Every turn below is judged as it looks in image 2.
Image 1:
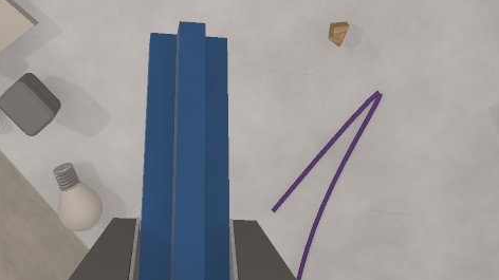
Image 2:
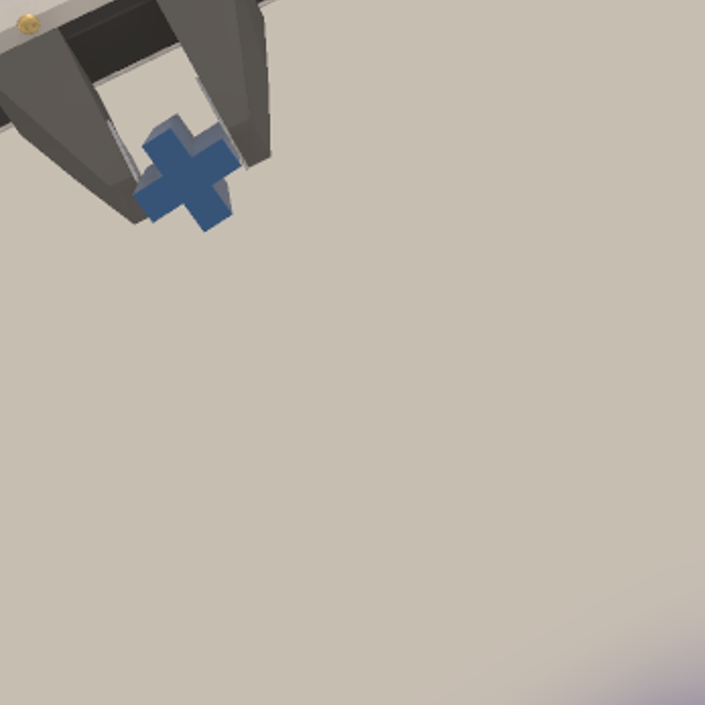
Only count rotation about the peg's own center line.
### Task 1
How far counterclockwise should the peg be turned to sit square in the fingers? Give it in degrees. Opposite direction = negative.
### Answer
-6
